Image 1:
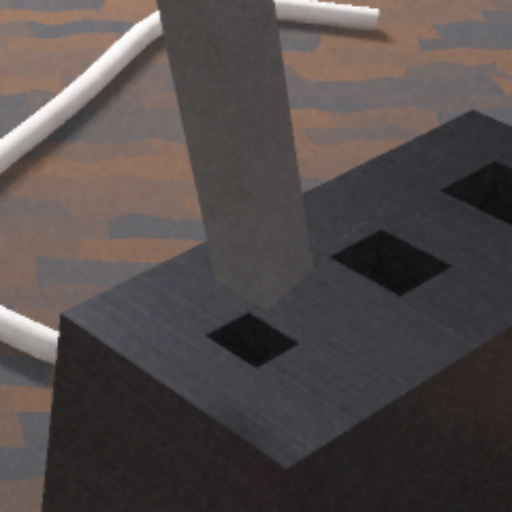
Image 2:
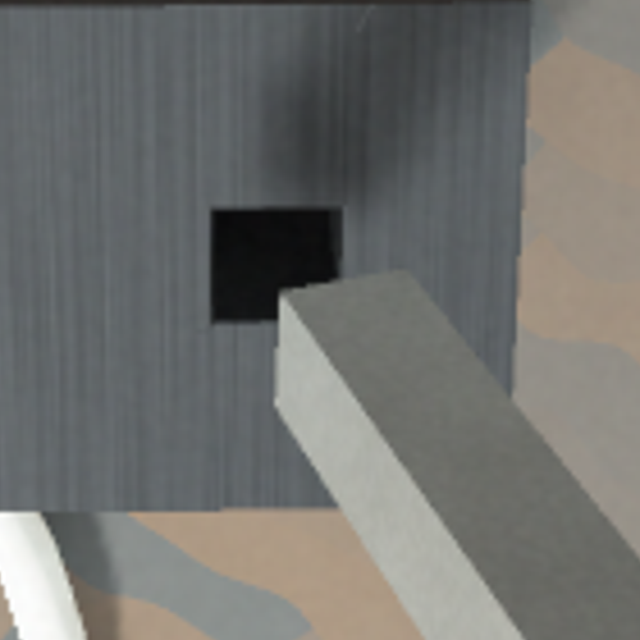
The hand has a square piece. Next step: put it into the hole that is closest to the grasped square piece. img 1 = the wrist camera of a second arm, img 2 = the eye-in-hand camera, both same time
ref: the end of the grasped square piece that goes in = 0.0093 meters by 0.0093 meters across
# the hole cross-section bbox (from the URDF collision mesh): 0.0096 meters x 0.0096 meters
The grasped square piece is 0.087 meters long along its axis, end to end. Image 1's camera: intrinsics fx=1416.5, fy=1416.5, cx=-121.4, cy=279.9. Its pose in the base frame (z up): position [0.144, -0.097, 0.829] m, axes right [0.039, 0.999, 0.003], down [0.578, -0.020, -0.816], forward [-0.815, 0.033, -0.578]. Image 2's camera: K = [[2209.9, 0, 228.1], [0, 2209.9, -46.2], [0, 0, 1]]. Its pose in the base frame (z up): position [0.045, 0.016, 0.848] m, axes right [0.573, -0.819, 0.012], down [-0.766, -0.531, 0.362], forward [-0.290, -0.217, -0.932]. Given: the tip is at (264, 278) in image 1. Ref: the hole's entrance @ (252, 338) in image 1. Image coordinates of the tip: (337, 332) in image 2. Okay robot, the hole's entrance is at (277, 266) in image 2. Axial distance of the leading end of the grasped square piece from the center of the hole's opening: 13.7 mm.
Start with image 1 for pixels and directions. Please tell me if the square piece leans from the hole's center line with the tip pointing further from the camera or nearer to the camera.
further

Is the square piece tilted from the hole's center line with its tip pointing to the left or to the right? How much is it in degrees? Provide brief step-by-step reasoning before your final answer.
Tip at (264, 278)
30 mm back along its center line: (235, 115)
If it were straight, that would be at (302, 85)
The difference has a component of 59.1 px to the left
At about 8.19 px/mm, that's 59.1 / 8.19 = 7.2 mm
Its rear end leans asin(7.2 / 30) = 14° that way, so its tip points to the right
Answer: right, 14°

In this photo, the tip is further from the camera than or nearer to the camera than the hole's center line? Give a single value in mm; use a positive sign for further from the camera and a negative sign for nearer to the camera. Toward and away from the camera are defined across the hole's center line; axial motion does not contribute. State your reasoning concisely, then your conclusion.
Image 1: tip at (264, 278), hole at (252, 338)
Image 2: tip at (337, 332), hole at (277, 266)
Let g be the gap along the axis, d the offset away from image 1's camera, and s the offset to the right in image 1
s ≈ 0.0 mm
In image 1 it looks 8.5 mm out along the axis: 0.81 g + 0.59 d = 8.5
In image 2 it looks 3.8 mm across the axis (right is positive): -0.86 d - 0.51 s = 3.8
Solving: g = 13.7 mm, d = -4.4 mm
Answer: -4.4
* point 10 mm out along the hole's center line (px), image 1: (263, 283)
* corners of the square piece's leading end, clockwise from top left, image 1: (222, 283), (261, 249), (307, 273), (266, 309)
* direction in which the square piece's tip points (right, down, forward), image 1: [0.30, 0.68, 0.67]
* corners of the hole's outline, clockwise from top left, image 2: (213, 209), (342, 208), (340, 321), (213, 323)
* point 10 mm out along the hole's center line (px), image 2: (282, 336)
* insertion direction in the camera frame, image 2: [-0.01, -0.36, 0.93]
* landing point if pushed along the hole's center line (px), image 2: (326, 236)
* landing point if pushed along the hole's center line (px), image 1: (249, 356)

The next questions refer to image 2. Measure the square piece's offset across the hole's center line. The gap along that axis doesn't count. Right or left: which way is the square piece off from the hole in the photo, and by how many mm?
Right, 3.8 mm

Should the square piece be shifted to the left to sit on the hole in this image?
Yes

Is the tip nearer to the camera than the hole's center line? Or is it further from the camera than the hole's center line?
nearer
